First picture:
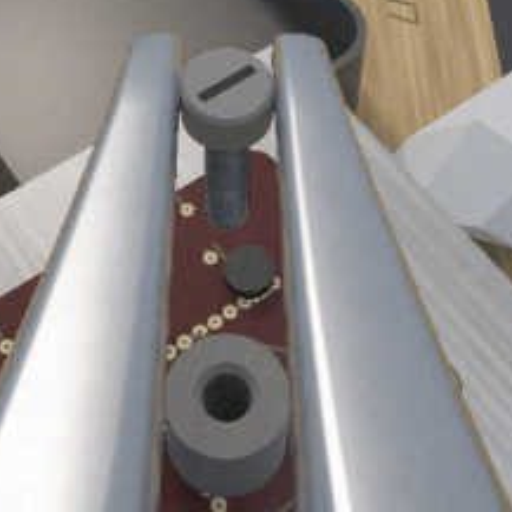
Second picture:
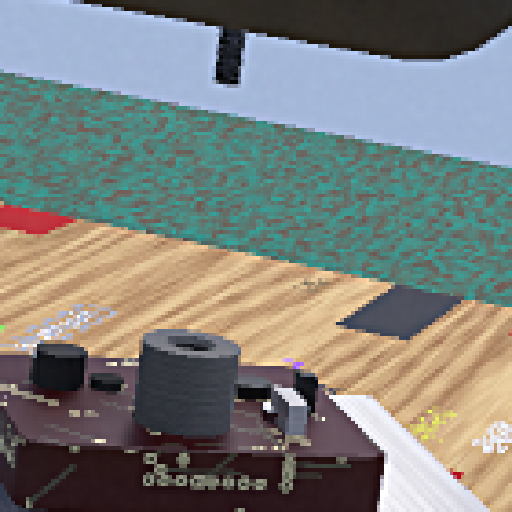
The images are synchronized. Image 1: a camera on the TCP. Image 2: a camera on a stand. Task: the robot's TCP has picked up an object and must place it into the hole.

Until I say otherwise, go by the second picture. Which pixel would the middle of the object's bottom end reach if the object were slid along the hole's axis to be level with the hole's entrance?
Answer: [193, 342]
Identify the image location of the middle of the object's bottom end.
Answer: [226, 82]
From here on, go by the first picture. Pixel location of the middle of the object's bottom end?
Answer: [227, 211]
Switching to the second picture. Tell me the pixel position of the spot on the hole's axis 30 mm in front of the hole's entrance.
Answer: [217, 137]
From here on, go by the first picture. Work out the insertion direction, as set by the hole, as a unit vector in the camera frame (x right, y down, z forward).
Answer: [0.00, 0.69, 0.72]
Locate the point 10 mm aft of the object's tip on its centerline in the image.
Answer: [227, 148]
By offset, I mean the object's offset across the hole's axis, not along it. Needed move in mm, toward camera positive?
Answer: 1 mm
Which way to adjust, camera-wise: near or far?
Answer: Near.
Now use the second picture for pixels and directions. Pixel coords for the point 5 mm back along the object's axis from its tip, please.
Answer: [231, 47]
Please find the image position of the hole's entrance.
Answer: [191, 343]
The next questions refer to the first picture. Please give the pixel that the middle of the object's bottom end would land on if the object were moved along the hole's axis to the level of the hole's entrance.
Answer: [227, 388]
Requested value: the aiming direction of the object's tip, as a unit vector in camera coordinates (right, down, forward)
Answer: [0.00, 0.69, 0.72]
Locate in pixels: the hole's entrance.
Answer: [226, 394]
